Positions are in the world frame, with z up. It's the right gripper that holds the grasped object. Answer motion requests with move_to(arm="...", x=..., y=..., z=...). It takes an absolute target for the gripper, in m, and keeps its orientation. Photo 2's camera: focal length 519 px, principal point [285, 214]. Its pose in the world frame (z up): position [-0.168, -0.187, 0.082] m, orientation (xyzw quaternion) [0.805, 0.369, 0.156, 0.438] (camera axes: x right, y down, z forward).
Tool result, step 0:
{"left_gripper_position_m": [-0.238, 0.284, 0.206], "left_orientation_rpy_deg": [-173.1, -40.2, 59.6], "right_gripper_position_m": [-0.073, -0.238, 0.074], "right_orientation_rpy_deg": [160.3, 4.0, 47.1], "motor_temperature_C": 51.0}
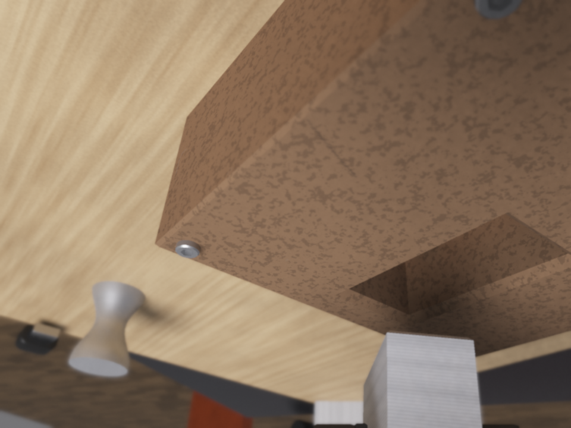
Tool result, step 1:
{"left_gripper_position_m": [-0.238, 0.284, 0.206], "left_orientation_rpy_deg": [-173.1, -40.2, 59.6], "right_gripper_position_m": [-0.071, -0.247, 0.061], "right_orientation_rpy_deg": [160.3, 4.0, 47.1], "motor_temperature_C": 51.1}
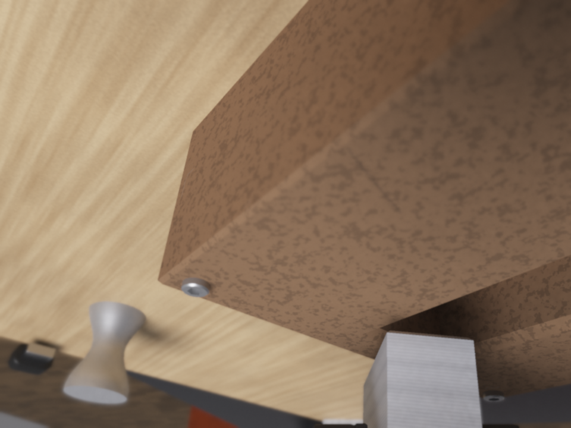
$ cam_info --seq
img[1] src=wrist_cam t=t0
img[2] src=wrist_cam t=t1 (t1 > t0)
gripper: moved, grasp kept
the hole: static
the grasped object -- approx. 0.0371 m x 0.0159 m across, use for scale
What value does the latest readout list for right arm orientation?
[160.3, 4.0, 47.1]

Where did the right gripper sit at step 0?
[-0.073, -0.238, 0.074]
